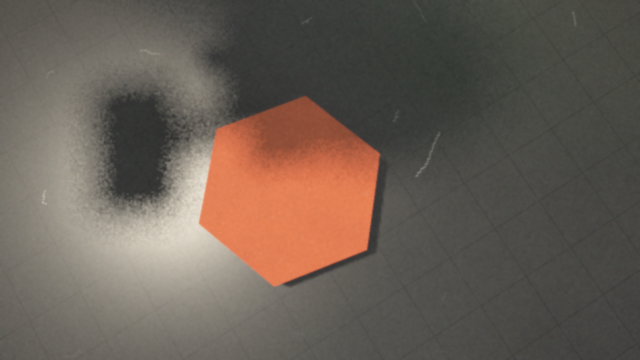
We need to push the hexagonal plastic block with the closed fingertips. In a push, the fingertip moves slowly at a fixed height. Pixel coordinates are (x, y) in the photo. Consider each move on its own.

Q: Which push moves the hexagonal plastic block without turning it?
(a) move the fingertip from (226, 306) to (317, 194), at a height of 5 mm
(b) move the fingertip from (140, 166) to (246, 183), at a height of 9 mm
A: (b)

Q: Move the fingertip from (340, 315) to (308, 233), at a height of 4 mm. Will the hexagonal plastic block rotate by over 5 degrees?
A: No

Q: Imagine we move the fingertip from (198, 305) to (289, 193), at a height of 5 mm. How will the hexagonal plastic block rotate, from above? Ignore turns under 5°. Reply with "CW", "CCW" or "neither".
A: neither

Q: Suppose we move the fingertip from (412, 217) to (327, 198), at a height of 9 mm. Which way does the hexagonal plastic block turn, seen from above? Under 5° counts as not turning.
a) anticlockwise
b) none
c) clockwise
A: b

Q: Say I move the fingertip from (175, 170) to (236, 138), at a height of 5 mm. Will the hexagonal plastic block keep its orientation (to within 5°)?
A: No.

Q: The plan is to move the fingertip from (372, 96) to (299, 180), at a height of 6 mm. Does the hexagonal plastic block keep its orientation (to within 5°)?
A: Yes

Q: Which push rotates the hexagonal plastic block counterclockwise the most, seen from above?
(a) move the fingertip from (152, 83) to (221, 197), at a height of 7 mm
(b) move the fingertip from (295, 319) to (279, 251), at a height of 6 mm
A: (a)

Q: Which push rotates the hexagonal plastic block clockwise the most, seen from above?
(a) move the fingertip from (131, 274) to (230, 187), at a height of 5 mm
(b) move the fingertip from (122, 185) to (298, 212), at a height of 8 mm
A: (a)

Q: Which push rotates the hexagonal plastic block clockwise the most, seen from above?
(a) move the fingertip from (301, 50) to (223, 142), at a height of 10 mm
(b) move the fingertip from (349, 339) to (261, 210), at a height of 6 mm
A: (b)

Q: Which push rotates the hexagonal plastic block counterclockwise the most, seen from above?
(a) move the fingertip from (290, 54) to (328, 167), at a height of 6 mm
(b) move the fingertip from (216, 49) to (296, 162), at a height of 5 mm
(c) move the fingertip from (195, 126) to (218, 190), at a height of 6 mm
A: (c)
